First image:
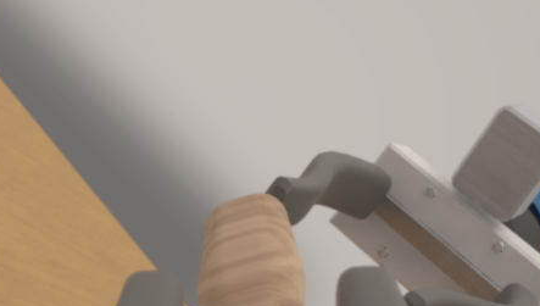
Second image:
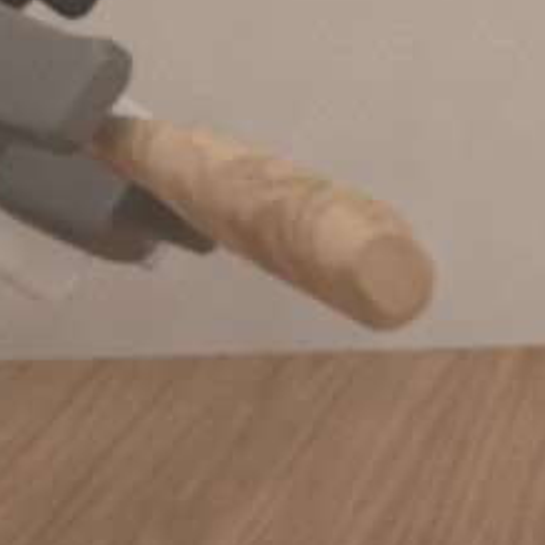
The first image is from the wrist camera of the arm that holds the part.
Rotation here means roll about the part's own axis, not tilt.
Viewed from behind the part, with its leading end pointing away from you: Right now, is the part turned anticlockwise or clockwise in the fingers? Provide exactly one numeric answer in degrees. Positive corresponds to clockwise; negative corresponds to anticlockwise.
-15.1
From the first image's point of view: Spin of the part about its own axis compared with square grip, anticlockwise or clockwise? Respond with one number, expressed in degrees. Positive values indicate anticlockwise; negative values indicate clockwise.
15.1
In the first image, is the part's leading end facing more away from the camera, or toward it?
Away
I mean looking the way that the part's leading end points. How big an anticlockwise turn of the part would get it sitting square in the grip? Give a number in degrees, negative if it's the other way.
-15.1
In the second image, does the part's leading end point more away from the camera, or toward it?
Toward
